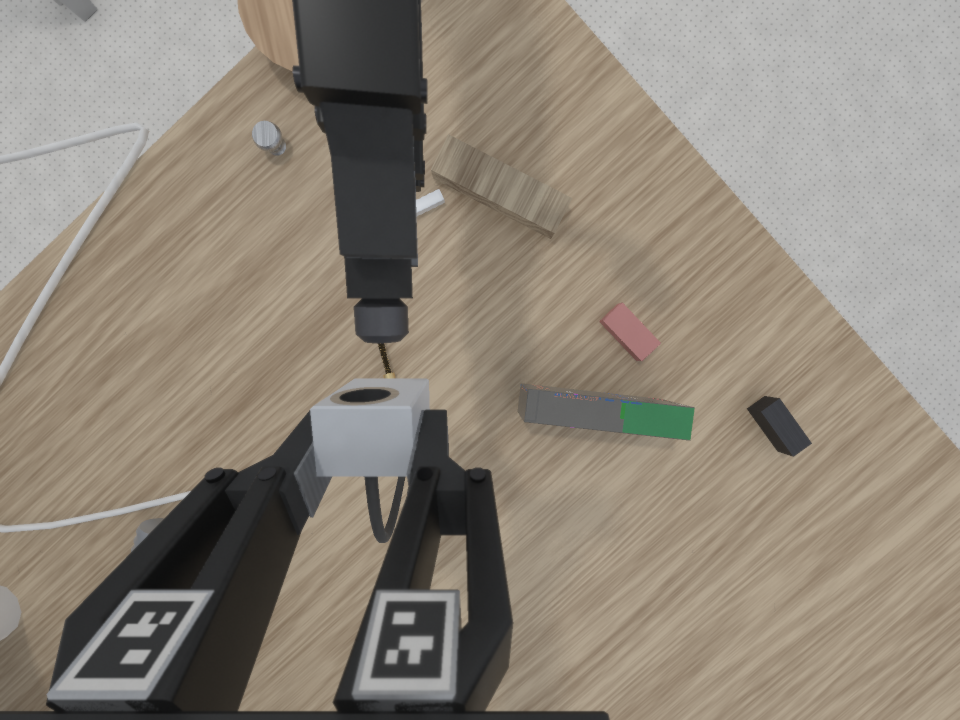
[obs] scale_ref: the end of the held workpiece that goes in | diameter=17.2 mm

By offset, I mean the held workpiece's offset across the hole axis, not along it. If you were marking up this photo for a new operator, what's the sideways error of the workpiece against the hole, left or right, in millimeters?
Right, 6.8 mm
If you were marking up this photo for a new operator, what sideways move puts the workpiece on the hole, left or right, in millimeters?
Left, 6.8 mm
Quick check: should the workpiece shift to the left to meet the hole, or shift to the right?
It should shift to the left.
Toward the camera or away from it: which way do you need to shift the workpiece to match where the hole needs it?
Away
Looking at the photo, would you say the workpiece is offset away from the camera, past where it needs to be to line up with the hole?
No
